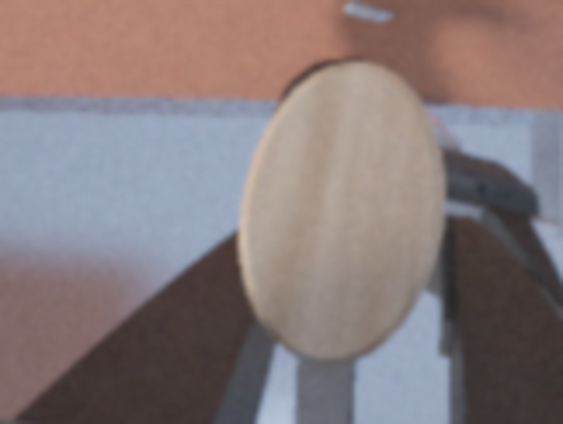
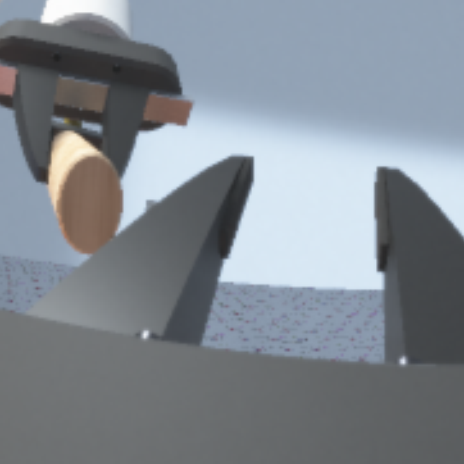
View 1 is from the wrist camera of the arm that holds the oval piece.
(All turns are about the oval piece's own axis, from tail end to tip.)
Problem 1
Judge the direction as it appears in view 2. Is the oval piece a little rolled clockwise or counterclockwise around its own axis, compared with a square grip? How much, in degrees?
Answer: 4° counterclockwise
